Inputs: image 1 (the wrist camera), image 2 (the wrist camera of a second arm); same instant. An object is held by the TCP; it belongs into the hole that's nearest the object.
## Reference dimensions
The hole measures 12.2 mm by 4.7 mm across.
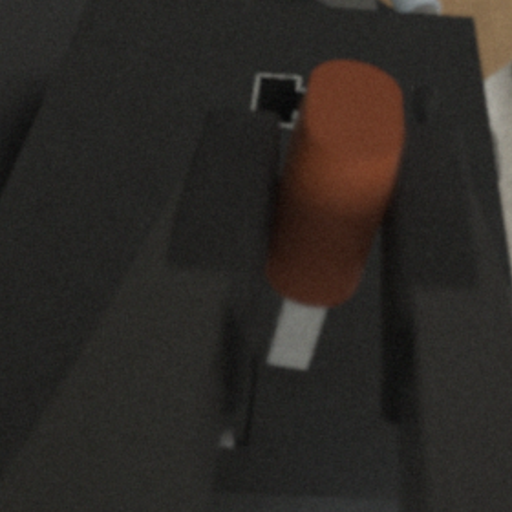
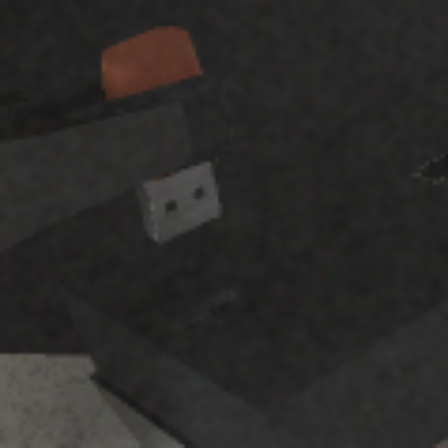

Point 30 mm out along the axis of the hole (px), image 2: (144, 155)
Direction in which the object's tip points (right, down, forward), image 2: [0.18, 0.80, 0.57]
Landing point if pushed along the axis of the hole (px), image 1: (288, 403)

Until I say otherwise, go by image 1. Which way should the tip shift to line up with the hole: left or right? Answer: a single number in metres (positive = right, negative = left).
-0.0066

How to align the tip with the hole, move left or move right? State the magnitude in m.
0.0066 m left
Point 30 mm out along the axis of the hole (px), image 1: (229, 253)
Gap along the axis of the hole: 0.0188 m
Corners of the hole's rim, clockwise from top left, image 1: (223, 353), (259, 355), (248, 447), (209, 445)
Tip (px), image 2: (184, 225)
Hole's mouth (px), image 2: (204, 309)
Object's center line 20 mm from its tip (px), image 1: (328, 195)

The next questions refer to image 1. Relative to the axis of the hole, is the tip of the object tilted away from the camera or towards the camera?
Towards

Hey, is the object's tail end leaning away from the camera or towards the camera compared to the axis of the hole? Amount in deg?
4° away

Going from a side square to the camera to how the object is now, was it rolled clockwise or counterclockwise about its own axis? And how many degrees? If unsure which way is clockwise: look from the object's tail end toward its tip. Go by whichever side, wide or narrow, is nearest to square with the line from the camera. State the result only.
9° counterclockwise
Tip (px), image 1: (291, 320)
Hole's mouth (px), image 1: (235, 398)
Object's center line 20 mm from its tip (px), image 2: (160, 114)

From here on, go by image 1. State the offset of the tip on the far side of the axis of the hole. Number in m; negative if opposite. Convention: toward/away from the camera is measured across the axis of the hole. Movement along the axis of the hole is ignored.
-0.0011
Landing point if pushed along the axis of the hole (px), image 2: (222, 321)
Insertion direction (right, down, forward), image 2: [0.32, 0.82, 0.48]
